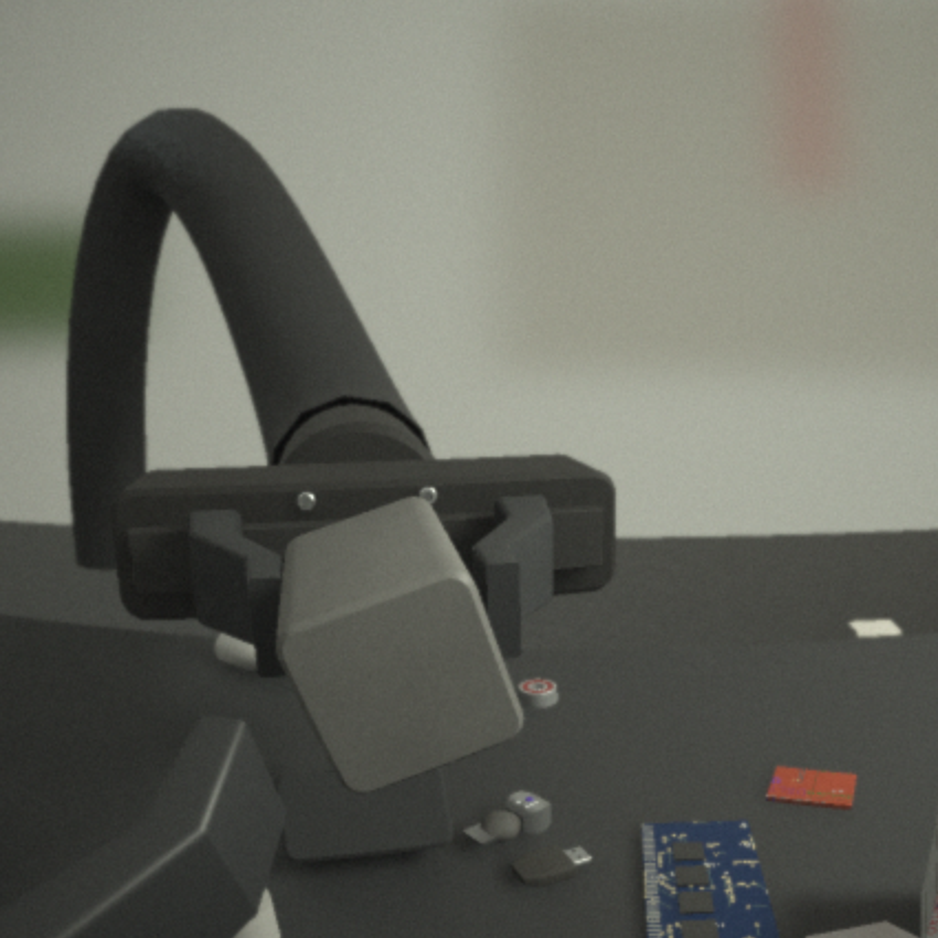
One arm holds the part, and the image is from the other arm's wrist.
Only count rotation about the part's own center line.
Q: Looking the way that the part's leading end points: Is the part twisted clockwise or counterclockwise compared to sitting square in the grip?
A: clockwise

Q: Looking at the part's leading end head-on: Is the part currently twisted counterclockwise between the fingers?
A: yes
